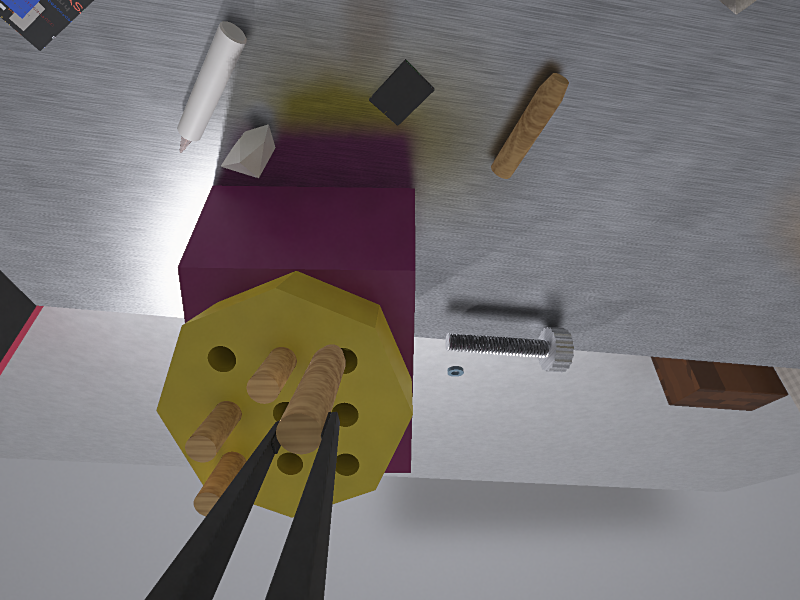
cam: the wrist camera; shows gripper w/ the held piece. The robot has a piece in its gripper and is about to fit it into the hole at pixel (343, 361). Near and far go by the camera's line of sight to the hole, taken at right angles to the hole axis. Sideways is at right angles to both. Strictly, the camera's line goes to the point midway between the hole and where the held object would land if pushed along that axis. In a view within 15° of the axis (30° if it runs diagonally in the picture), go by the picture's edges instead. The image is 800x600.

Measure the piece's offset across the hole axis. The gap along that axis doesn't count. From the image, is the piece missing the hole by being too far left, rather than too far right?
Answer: Yes
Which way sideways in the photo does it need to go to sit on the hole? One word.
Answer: right
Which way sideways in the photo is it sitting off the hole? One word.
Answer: left
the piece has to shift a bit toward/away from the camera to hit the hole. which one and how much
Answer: away, 13.5 mm
